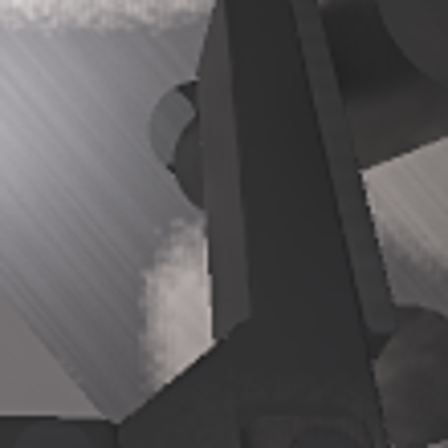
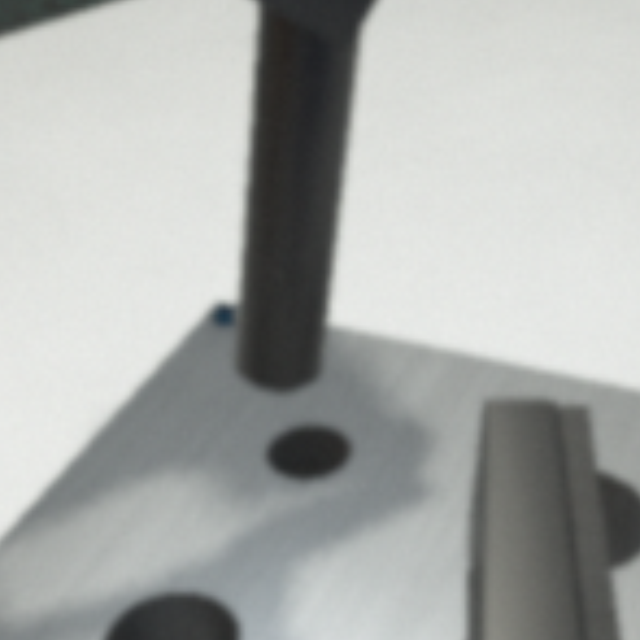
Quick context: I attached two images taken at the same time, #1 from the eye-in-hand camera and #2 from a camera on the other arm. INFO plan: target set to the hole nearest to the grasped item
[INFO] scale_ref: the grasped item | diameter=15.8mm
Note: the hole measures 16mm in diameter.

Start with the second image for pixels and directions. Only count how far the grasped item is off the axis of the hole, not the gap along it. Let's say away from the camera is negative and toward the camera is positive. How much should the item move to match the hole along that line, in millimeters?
-1.5 mm

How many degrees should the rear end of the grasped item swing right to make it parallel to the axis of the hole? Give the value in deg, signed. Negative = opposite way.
-10

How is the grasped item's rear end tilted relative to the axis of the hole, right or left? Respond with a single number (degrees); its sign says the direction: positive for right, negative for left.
10

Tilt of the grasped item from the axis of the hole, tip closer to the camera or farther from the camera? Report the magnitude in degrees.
closer, 5 degrees

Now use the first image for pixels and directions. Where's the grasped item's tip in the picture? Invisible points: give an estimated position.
[226, 165]

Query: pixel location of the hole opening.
[199, 130]

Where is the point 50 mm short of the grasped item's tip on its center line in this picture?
[330, 96]

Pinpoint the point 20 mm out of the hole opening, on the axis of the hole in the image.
[228, 134]

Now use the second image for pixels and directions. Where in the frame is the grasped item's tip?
[277, 375]

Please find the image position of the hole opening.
[308, 451]

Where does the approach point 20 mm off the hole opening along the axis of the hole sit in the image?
[300, 363]

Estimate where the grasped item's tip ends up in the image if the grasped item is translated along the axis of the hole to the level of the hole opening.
[286, 459]

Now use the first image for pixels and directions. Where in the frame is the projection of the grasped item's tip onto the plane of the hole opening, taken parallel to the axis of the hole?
[199, 158]
